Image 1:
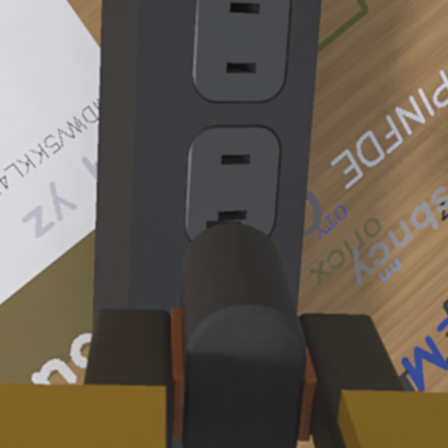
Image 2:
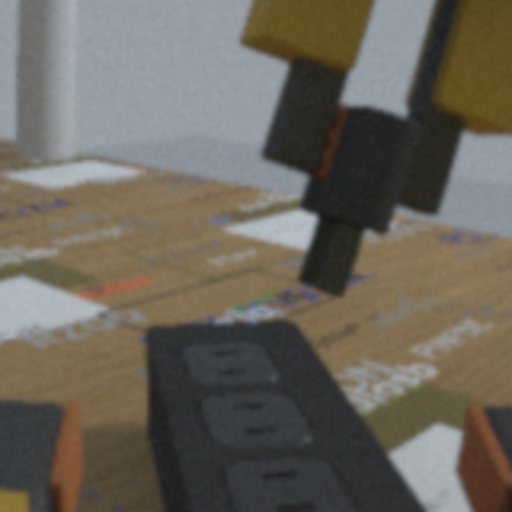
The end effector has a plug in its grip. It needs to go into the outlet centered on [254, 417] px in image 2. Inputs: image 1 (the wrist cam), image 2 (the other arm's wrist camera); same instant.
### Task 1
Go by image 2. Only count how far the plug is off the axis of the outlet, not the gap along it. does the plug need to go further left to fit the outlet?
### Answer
yes

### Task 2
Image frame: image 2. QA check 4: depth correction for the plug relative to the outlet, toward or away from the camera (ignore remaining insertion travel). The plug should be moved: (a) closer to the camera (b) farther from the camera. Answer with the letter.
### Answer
a

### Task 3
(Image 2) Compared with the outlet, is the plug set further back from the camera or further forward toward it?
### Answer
Further back

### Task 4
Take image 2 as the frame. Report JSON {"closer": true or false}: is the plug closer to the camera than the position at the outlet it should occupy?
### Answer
{"closer": false}

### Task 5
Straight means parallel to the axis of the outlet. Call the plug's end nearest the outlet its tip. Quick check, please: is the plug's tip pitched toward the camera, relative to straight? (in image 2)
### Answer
Yes

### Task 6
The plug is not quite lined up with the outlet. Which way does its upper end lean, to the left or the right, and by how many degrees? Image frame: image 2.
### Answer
To the right, 16.0°

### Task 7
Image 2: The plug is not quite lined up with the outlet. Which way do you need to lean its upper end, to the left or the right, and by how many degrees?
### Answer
To the left, 16.0°
